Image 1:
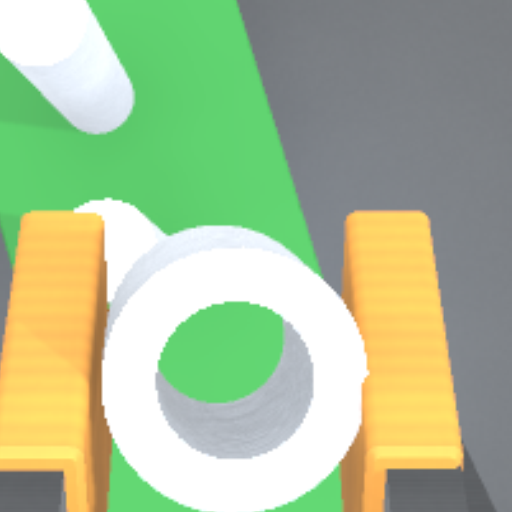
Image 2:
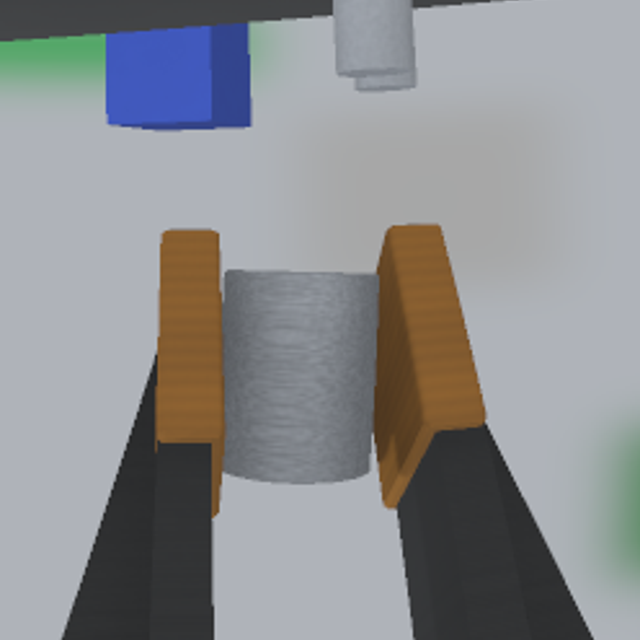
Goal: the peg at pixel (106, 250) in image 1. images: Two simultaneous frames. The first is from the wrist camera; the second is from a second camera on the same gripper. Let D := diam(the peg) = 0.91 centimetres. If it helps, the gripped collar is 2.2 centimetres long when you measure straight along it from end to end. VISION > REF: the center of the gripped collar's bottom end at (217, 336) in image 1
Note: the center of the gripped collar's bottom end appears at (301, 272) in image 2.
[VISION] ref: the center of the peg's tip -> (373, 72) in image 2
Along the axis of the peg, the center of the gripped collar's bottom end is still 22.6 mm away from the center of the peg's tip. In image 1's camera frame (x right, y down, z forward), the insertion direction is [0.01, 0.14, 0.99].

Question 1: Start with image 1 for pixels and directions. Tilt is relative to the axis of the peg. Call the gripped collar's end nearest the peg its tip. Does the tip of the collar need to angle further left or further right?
Further right

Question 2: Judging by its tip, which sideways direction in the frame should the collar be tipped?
Right
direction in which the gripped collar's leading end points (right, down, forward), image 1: [-0.06, 0.02, 1.00]

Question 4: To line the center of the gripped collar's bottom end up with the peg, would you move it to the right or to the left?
left

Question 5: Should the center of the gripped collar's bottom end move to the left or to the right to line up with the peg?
left

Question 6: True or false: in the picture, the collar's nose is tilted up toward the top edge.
True

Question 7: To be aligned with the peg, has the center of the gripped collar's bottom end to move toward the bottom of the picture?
no

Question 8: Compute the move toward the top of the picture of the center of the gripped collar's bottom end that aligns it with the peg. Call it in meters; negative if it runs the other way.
0.0073
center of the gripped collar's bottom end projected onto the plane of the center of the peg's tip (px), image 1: (223, 333)
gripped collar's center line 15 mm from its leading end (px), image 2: (295, 407)
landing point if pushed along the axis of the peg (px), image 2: (295, 67)
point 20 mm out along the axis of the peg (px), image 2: (380, 239)
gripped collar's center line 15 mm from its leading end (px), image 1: (229, 365)
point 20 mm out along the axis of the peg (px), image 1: (83, 240)

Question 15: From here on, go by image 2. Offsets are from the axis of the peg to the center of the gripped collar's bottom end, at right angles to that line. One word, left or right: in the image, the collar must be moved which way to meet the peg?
right
